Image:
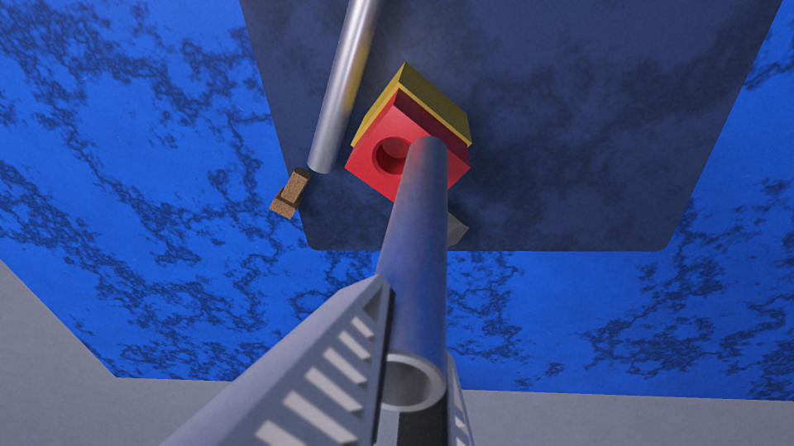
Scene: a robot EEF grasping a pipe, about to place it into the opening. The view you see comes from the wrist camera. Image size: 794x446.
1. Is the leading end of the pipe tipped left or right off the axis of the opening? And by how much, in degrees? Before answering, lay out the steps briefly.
Leading end at (428, 155)
50 mm back along its center line: (420, 207)
If it were straight, that would be at (424, 215)
The difference has a component of 5.3 px left
At about 2.82 px/mm, that's 5.3 / 2.82 = 1.9 mm
Its rear end leans asin(1.9 / 50) = 2° that way, so its leading end points right
Final answer: Right, 2°

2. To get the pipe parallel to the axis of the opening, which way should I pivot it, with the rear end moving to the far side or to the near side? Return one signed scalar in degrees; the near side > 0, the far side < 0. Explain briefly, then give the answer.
If it were straight, the pipe would be seen about 25° from end-on
It's seen about 21° from end-on
Its rear end leans 25 - 21 = 4° to the near side, so its leading end points to the far side
Final answer: -4

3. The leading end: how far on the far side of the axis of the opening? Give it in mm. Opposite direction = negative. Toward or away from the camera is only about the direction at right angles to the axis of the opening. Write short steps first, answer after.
Leading end at (428, 155), opening at (395, 158)
Gap along the axis ≈ 3.2 mm
Pushed straight in, it lands at (428, 152)
Its miss has a component of 11.1 px to the near side
Scale that way ≈ 1.9 px/mm
Offset = 11.1 / 1.9 = 5.8 mm
Final answer: -5.8

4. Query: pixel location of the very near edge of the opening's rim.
(397, 140)

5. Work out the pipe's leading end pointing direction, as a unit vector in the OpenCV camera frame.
[0.12, -0.52, 0.84]

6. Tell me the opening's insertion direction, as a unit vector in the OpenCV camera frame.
[0.09, -0.58, 0.81]

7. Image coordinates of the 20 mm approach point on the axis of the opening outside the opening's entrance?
(390, 178)
